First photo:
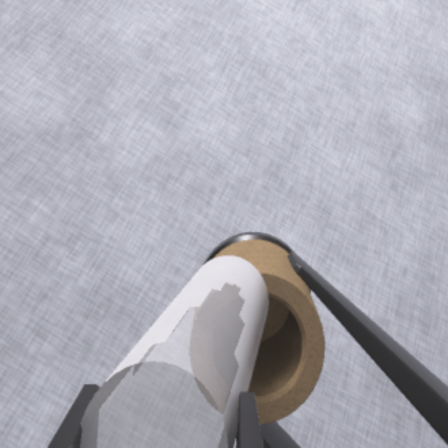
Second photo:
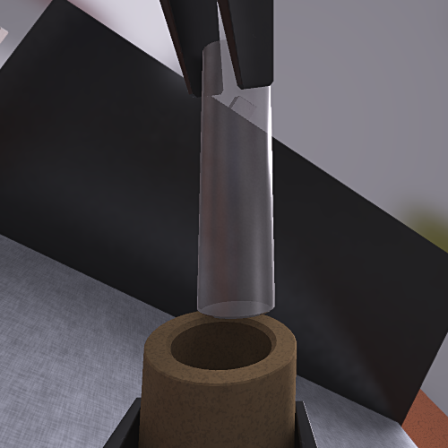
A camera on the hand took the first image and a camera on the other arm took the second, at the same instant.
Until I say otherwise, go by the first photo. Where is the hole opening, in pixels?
(257, 346)

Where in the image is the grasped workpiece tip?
(228, 299)

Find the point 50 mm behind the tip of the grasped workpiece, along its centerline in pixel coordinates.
(202, 351)

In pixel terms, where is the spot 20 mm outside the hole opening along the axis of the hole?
(260, 374)

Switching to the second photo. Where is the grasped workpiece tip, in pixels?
(236, 309)

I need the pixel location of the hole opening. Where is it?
(222, 339)

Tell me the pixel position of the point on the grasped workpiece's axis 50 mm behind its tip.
(236, 172)

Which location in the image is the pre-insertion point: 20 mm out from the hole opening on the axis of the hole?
(224, 274)

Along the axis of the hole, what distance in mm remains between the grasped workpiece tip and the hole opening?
2.0 mm

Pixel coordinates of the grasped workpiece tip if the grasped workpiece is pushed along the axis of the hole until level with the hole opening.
(236, 314)

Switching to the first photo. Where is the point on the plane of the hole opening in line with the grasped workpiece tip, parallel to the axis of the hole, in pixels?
(228, 297)

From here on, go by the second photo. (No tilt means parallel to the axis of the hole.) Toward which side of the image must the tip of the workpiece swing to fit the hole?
Left

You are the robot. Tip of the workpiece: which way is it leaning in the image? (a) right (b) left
a

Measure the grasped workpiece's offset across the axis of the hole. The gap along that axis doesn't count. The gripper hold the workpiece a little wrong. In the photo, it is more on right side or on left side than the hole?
Right side

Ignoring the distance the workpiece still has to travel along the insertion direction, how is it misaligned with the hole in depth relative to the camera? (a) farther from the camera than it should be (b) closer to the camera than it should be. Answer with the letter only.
a

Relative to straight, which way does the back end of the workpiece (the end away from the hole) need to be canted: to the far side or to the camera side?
Camera side

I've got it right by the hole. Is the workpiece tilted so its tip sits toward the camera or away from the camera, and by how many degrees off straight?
Tip toward the camera, 8°

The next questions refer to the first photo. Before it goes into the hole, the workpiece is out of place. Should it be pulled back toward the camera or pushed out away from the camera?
Pushed out

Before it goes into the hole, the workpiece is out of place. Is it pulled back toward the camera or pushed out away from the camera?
Pulled back

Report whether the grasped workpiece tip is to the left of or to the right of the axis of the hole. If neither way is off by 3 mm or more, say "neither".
Left
